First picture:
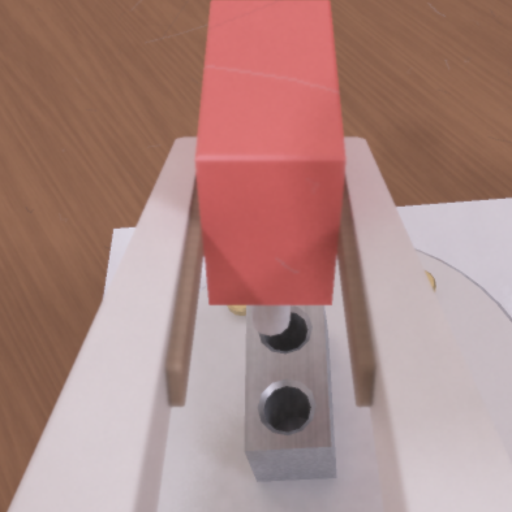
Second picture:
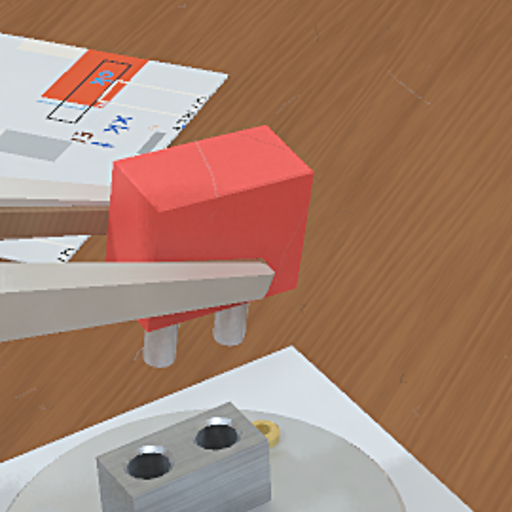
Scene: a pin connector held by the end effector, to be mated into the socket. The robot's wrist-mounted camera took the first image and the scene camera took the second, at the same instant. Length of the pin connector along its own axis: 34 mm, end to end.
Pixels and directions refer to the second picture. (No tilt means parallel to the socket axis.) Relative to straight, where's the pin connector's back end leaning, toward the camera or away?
It's leaning toward the camera.
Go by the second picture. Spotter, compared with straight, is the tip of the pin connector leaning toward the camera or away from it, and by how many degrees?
Away from the camera, 4°
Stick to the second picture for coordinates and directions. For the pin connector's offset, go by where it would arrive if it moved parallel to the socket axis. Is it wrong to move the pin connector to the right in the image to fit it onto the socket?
Yes
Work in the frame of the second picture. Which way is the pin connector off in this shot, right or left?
It's off to the right.
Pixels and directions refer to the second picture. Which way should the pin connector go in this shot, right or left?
It should go left.
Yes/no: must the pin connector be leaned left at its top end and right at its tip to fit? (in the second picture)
yes
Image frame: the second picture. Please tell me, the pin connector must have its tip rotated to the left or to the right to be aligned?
To the right.
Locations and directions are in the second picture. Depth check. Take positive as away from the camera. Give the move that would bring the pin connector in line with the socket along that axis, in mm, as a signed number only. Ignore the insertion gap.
-1
